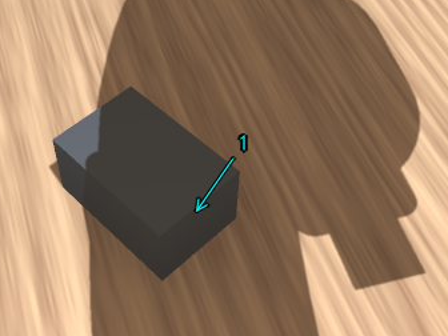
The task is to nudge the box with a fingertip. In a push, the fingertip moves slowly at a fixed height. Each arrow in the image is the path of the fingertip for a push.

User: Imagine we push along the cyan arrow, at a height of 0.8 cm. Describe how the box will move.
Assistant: It slides, and turns clockwise by about 25° (seen from above).
